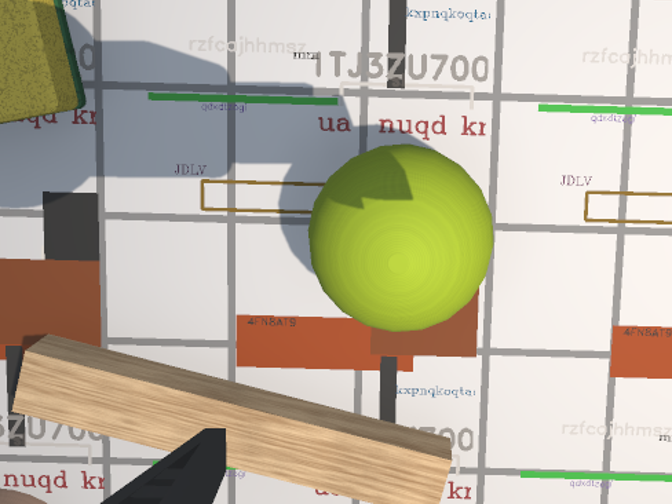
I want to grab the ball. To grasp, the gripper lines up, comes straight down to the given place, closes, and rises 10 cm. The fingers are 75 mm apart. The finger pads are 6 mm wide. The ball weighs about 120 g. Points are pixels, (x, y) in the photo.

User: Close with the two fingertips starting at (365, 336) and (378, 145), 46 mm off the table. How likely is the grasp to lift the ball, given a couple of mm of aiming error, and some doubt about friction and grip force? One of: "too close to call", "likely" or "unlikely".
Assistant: likely
